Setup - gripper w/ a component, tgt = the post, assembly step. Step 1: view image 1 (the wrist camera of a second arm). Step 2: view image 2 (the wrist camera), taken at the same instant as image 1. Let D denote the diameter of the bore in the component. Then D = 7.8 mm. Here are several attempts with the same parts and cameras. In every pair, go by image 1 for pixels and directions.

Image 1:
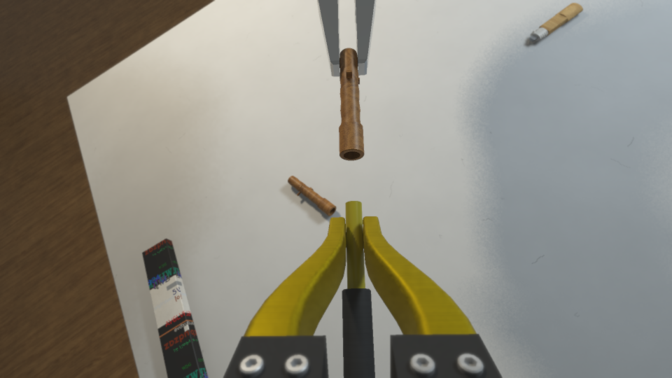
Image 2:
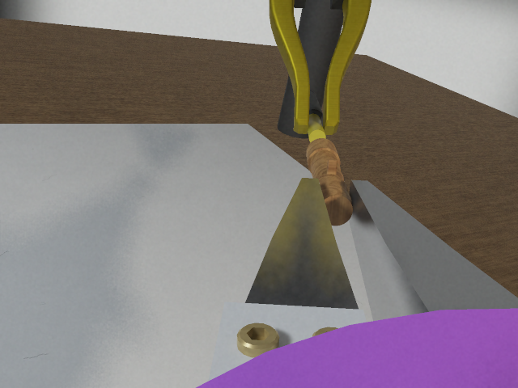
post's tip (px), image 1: (353, 203)

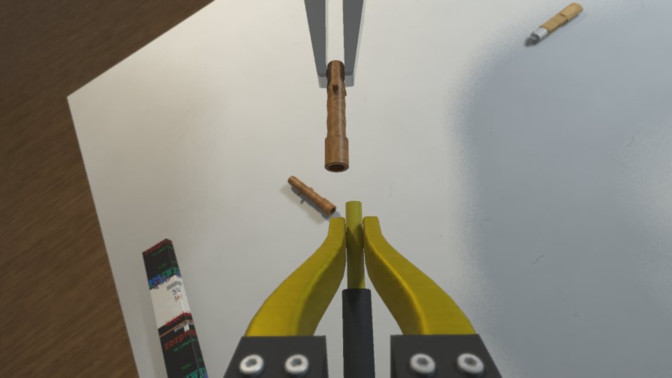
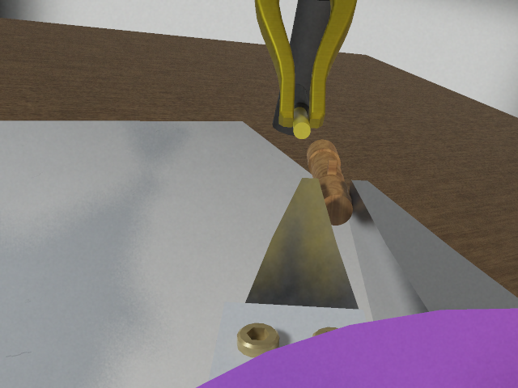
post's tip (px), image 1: (353, 203)
